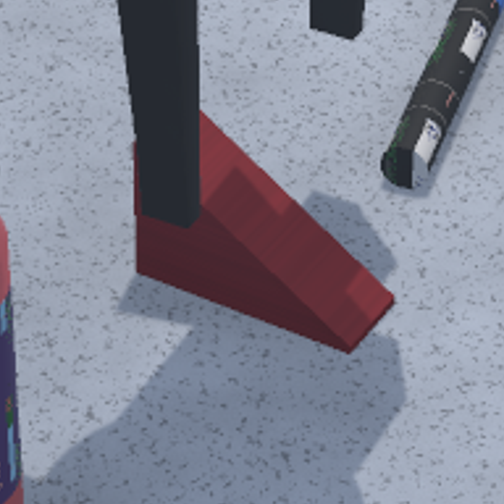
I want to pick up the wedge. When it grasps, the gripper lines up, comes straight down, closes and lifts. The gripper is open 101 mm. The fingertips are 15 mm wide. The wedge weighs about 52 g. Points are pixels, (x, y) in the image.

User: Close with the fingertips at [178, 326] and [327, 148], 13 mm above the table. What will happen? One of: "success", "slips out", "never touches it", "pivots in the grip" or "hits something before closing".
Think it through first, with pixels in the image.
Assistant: Way in: clear.
The fingers overlap it by 24 mm from their tips.
Width at the pads: 27 mm
Once gripped, the pads press on it head-on.
Weight: about 52 g
Center of mass: [233, 232], 4 mm horizontally from the middle of where it's gripped
The pads can hold that.
Answer: success
